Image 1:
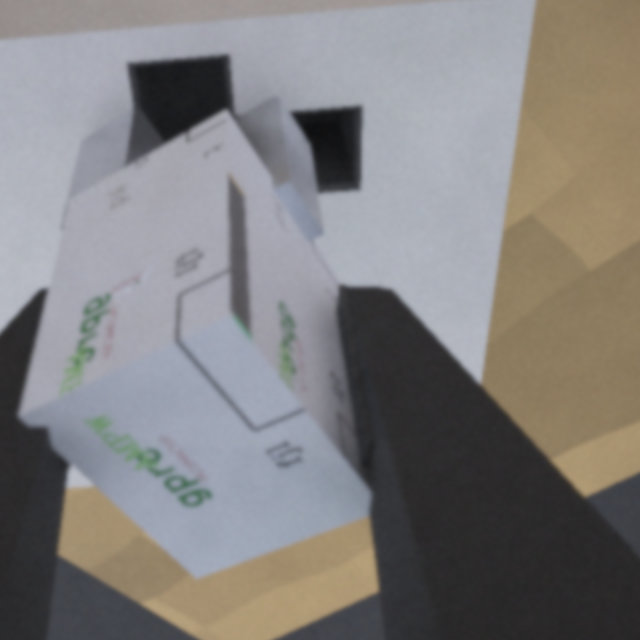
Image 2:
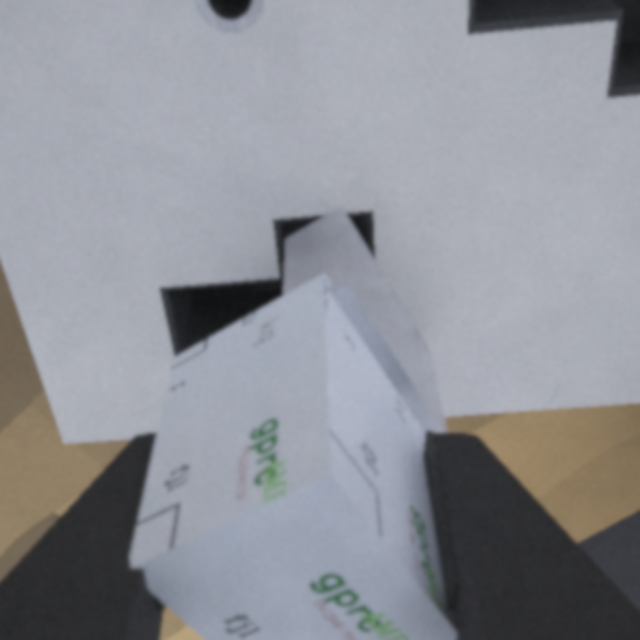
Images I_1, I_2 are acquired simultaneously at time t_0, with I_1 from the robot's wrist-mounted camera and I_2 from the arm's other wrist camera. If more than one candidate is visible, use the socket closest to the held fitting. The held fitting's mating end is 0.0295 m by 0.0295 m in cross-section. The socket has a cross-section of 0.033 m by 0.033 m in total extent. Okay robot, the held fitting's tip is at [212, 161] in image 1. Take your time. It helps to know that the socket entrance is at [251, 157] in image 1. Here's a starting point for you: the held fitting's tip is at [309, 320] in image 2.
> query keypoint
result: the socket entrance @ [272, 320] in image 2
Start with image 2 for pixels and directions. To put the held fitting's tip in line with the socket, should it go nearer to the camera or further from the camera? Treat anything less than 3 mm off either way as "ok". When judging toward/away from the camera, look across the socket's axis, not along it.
ok
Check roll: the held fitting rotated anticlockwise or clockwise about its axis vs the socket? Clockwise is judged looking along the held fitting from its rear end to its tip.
Anticlockwise
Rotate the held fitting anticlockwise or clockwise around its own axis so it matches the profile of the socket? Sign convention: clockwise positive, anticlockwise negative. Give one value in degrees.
27
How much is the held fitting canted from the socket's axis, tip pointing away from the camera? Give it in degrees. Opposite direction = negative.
0
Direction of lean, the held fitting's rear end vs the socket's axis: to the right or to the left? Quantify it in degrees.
0°
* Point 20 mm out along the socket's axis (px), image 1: [256, 227]
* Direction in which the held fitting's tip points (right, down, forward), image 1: [0.00, -0.64, 0.77]
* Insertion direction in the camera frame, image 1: [0.00, -0.64, 0.77]
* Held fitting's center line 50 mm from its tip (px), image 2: [310, 531]
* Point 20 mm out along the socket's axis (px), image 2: [267, 389]
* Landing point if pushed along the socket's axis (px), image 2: [309, 318]
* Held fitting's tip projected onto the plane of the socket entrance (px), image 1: [212, 159]
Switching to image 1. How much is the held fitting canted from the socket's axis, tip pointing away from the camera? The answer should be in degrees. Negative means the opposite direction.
0
